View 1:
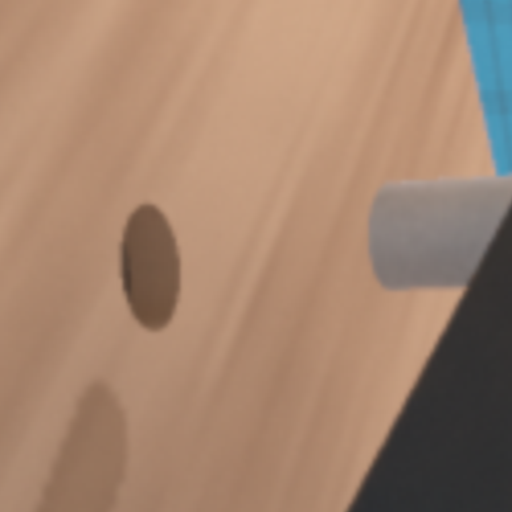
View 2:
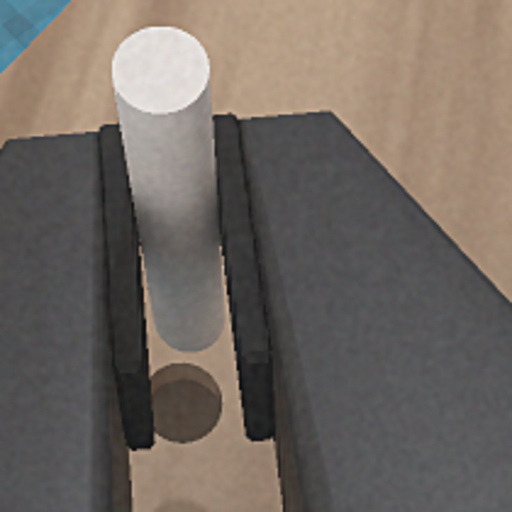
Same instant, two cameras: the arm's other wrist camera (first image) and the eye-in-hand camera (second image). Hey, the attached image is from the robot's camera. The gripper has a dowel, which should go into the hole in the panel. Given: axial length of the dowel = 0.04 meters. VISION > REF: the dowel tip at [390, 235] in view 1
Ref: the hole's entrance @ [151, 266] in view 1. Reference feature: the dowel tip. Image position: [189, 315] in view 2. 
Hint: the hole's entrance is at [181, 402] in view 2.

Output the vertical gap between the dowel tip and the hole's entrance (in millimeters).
13.9 mm

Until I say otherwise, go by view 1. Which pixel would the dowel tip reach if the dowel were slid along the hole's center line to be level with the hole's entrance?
[163, 273]

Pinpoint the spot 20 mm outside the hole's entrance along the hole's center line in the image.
[484, 211]

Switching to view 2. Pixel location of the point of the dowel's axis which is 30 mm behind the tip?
[168, 143]

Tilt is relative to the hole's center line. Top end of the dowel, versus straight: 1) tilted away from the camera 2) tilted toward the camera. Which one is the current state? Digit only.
2

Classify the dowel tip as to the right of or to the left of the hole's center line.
Right

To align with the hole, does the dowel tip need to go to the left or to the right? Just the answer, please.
Left

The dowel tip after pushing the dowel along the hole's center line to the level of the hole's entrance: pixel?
[197, 395]

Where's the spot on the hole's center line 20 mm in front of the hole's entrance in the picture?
[167, 283]

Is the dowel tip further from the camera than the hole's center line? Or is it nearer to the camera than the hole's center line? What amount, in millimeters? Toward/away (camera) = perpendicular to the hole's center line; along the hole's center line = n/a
Further, 0.4 mm

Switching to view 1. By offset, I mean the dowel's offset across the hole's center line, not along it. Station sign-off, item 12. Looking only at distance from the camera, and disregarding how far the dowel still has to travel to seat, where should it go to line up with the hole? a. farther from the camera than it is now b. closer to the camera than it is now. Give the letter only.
b

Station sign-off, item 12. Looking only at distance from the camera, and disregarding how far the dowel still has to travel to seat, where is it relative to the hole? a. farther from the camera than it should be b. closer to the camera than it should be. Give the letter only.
a
